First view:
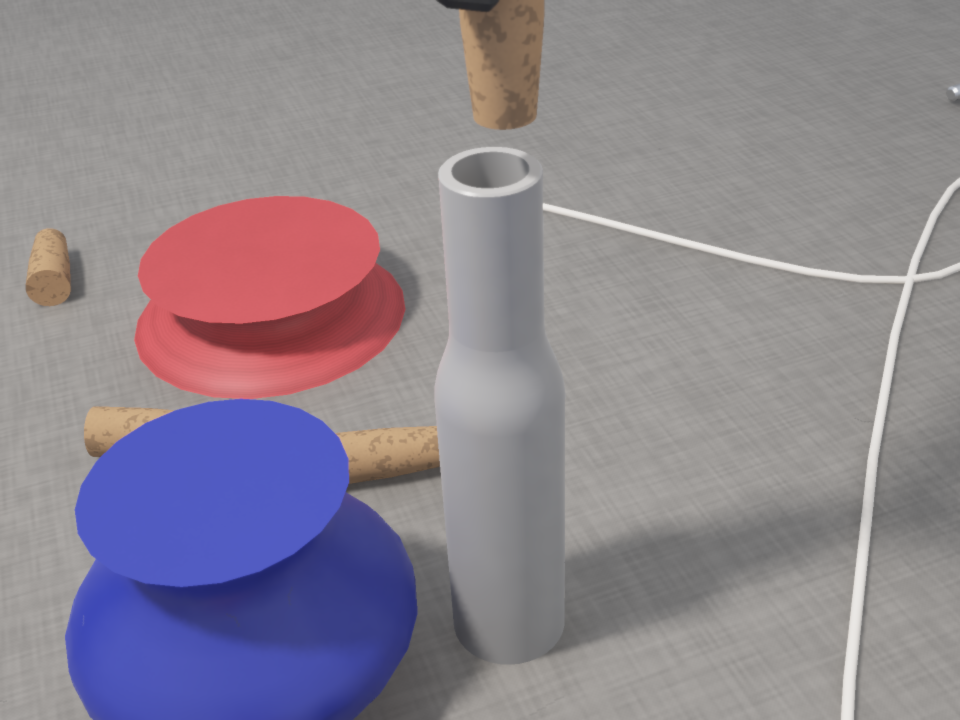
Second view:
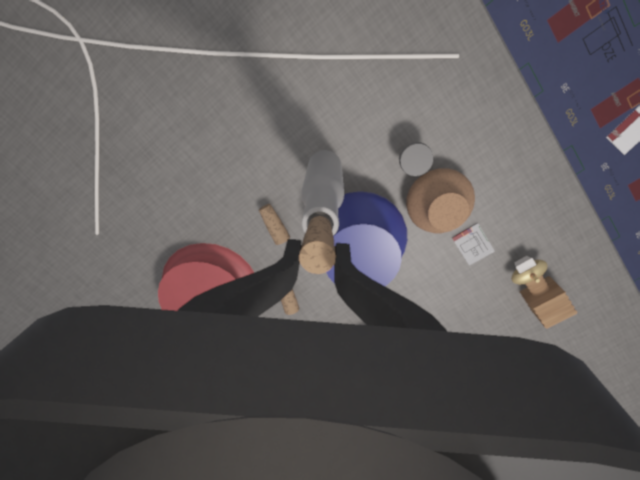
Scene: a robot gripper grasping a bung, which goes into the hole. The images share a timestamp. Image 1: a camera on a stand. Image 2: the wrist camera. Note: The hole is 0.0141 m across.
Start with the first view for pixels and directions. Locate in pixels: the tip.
(505, 115)
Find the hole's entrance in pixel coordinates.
(490, 169)
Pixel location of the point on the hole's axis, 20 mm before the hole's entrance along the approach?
(485, 62)
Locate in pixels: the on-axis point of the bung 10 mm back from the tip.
(503, 60)
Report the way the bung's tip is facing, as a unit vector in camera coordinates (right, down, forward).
[0.04, 0.80, 0.60]
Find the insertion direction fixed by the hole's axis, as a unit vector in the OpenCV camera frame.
[0.04, 0.80, 0.60]
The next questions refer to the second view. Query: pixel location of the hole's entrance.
(320, 224)
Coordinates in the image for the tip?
(319, 226)
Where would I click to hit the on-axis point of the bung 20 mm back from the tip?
(318, 244)
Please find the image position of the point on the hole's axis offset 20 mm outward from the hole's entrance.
(318, 240)
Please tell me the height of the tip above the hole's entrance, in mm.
10.8
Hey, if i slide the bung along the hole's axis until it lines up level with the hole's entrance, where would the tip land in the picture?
(320, 218)
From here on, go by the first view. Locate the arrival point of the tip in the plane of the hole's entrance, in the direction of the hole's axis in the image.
(506, 172)
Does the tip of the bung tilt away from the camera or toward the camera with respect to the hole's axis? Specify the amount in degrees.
0.2° away
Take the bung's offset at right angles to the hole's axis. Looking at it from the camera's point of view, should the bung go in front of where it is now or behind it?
behind
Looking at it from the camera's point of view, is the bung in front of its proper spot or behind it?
front
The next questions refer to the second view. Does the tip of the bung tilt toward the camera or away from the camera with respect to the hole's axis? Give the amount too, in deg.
0.1° away
